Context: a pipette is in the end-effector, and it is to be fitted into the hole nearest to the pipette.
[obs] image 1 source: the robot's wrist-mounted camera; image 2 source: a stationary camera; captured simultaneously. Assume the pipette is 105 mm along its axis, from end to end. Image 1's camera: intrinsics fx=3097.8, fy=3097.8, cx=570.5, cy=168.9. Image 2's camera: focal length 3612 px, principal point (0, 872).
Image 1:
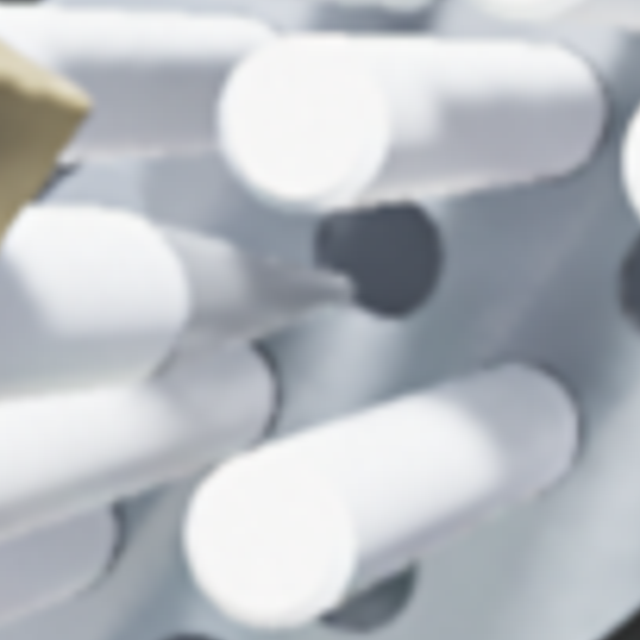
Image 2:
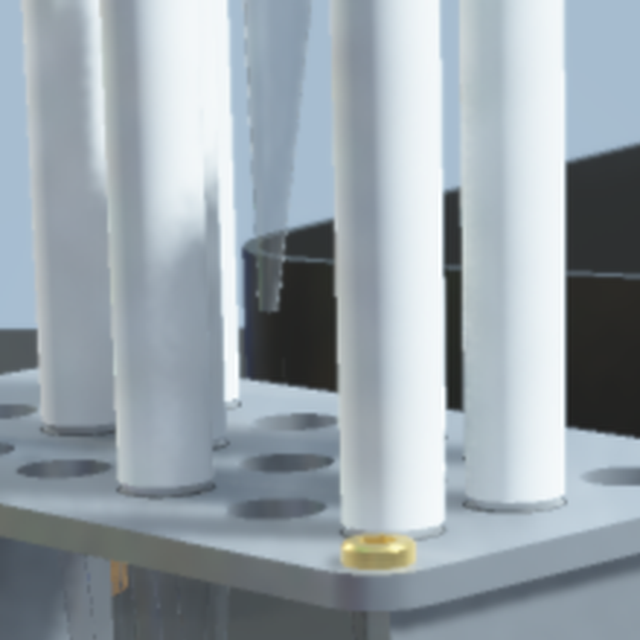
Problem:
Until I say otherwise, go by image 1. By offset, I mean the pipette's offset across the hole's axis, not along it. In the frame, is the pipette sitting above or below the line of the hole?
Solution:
Below
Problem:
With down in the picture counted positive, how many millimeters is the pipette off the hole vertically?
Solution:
1.9 mm
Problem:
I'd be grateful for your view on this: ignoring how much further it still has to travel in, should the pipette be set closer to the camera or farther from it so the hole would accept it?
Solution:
farther
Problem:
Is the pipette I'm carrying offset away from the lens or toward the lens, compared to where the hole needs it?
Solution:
It's offset toward the lens.
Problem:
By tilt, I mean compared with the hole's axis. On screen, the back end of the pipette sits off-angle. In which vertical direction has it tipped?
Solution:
Up
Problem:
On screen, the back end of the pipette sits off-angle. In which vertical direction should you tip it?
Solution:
Down
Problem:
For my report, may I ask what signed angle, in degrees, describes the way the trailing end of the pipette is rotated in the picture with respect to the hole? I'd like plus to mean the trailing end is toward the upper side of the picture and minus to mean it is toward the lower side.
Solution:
+3°
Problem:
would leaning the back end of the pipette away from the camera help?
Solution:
yes
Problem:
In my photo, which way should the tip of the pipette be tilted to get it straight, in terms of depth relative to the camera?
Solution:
Toward the camera
